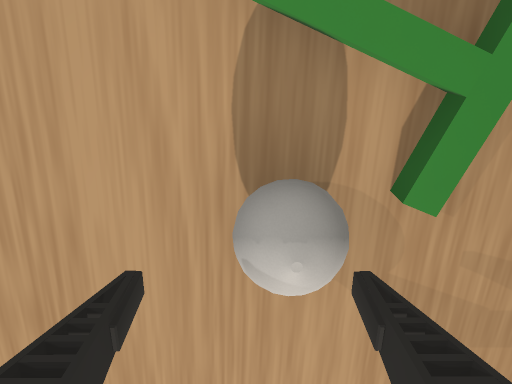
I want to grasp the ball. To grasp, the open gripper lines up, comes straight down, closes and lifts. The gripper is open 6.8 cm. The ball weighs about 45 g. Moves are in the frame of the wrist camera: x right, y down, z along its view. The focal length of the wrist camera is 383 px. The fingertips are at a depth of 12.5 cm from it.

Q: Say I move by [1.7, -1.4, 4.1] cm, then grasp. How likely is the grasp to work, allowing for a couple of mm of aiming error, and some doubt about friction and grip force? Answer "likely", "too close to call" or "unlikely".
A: too close to call
